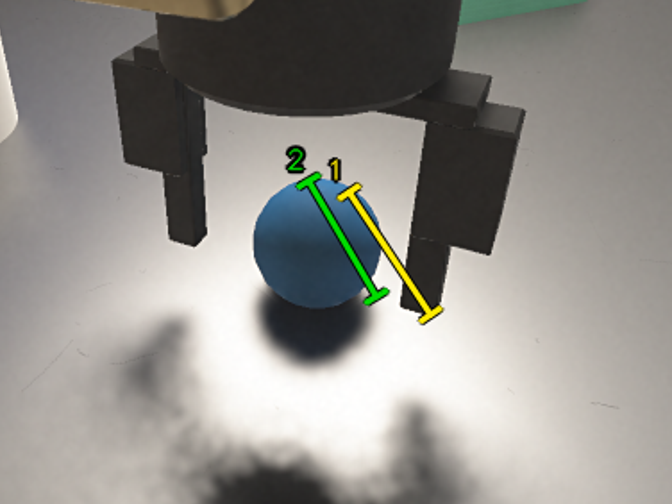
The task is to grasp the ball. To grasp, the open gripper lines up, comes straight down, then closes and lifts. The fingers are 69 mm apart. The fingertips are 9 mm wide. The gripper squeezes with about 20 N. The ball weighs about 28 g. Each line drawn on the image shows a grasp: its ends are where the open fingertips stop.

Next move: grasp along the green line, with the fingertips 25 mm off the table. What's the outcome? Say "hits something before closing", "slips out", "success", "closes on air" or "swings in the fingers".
success
